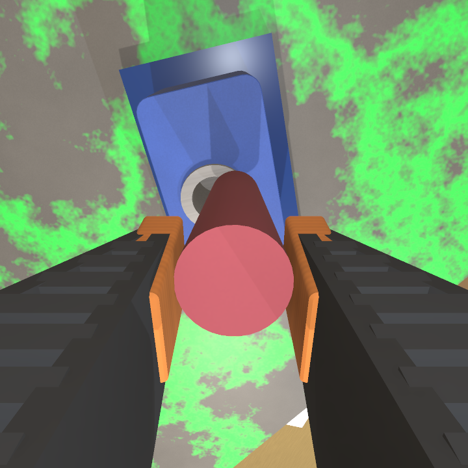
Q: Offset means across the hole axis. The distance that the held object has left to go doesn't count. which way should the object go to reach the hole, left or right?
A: left

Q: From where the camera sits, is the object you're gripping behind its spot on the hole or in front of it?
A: In front

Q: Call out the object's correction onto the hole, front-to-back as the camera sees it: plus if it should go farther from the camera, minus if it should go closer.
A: +5.3 mm

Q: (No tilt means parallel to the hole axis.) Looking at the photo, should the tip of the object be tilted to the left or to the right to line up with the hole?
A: To the left.

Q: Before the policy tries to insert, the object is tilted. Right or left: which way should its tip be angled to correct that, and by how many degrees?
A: Left, 1.9 degrees

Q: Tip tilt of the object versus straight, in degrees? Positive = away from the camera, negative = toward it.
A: +10.9°

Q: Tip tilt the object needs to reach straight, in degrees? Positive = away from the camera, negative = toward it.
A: -10.9°

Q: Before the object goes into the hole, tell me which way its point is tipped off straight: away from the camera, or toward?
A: Away
